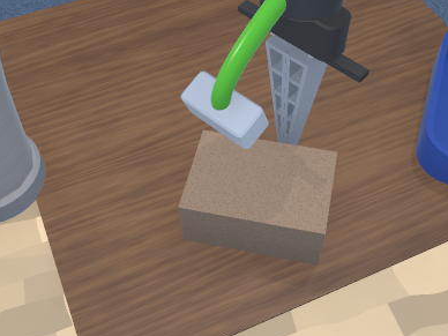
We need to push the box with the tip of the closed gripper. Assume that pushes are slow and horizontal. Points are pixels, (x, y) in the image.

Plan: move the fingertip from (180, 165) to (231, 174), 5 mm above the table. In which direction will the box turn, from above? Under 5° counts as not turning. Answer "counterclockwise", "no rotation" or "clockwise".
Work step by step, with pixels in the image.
In the image, it goes mostly right.
The center of mass is at (259, 196). Projected to the push's height, it's at (258, 209).
The push's line passes above the center of mass.
Pushing right, above the center of mass, turns it clockwise.
Answer: clockwise
